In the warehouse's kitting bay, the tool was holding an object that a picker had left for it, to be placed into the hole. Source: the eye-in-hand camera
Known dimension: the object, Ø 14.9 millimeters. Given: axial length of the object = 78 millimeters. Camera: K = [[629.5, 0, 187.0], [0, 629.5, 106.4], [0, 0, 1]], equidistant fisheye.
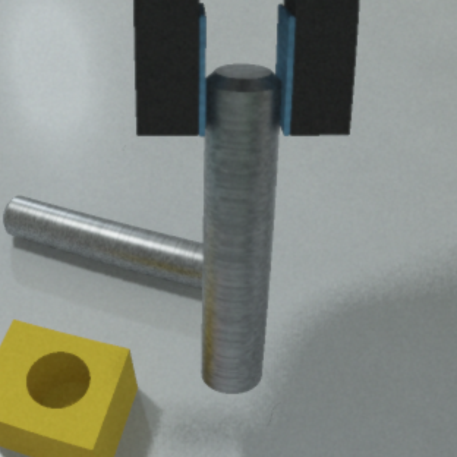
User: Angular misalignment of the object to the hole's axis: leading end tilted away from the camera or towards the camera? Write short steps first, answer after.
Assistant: Leading end at [231, 379]
50 mm back along its center line: [239, 200]
If it were straight, that would be at [237, 256]
The difference has a component of 64.9 px away from the camera
At about 3.98 px/mm, that's 64.9 / 3.98 = 16.3 mm
Its rear end leans asin(16.3 / 50) = 19° that way, so its leading end points towards the camera
Final answer: Towards
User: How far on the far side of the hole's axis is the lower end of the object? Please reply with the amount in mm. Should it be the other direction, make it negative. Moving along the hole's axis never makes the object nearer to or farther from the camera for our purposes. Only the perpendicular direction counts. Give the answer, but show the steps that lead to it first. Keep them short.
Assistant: Leading end at [231, 379], hole at [58, 379]
Gap along the axis ≈ 5.4 mm
Pushed straight in, it lands at [230, 388]
Its miss has a component of 39.7 px towards the camera
Scale that way ≈ 3.41 px/mm
Offset = 39.7 / 3.41 = 11.6 mm
Final answer: -11.6
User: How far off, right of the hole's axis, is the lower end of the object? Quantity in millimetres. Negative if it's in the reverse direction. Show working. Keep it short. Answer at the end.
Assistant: Leading end at [231, 379], hole at [58, 379]
Gap along the axis ≈ 5.4 mm
Pushed straight in, it lands at [230, 388]
Its miss has a component of 168.4 px right
Scale that way ≈ 3.92 px/mm
Offset = 168.4 / 3.92 = 43.0 mm
Final answer: 43.0
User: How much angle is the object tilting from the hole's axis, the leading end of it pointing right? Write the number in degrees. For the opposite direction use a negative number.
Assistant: -6
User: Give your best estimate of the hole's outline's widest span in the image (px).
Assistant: 65 px
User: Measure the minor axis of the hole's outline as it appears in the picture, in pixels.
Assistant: 56 px
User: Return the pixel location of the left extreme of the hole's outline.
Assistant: [26, 384]
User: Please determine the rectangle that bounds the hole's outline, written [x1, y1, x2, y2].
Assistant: [26, 351, 90, 408]
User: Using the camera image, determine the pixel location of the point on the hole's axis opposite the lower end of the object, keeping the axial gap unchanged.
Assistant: [53, 370]
